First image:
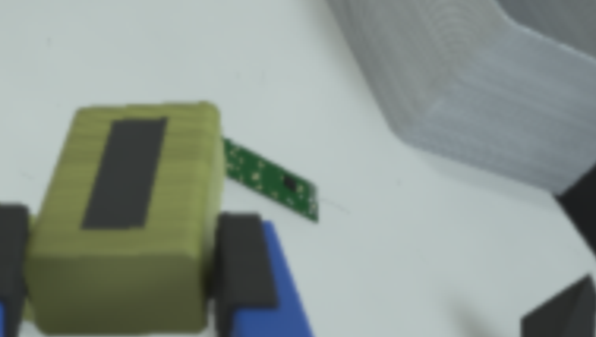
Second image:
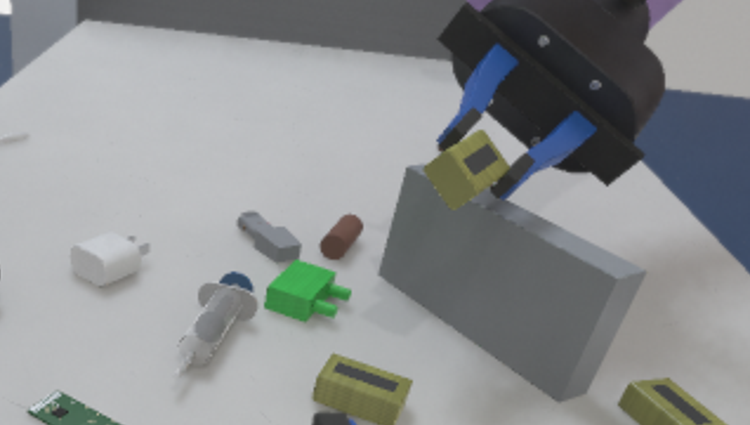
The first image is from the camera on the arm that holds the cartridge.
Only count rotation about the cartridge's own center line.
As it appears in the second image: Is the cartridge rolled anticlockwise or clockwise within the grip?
Clockwise
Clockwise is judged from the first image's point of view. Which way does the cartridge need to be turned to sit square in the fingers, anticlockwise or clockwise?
Clockwise
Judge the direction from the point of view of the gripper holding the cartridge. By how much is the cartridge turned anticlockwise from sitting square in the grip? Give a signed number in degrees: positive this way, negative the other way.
10
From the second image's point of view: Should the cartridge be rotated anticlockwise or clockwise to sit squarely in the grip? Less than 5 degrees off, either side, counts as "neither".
Anticlockwise
